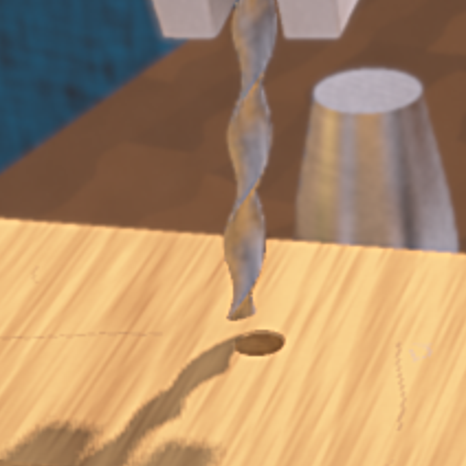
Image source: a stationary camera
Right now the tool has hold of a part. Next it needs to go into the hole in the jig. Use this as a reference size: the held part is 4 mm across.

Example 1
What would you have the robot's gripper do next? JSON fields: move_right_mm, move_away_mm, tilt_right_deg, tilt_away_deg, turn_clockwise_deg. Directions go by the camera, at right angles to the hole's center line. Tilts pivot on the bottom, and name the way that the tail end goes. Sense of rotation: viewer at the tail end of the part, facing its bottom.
{"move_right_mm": 1.4, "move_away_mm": -1.9, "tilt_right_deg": -7, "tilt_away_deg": -8, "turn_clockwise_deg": 0}
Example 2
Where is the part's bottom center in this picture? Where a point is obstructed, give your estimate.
x=241, y=314
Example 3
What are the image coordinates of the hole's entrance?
x=259, y=342
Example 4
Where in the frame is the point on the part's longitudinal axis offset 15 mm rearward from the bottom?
x=248, y=157
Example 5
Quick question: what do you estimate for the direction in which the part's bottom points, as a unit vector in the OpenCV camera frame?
[-0.06, 0.90, 0.43]
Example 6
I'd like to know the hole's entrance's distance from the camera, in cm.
23.1 cm
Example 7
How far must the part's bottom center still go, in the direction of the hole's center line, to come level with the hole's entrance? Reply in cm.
0.21 cm
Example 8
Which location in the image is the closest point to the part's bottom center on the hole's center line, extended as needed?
x=257, y=323
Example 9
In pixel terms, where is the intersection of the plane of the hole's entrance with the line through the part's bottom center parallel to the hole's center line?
x=243, y=334
